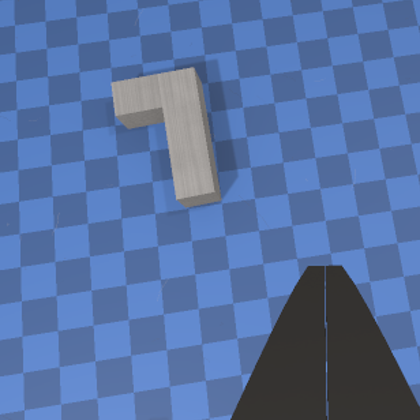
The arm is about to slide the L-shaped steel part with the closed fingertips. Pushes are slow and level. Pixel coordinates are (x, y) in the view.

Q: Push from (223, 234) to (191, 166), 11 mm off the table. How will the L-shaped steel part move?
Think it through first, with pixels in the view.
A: In the view, it goes mostly up.
The center of mass is at (177, 128).
The push's line passes through the center of mass.
Pushing up, through the center of mass, slides it with almost no turn.
Answer: It slides along with almost no turn.
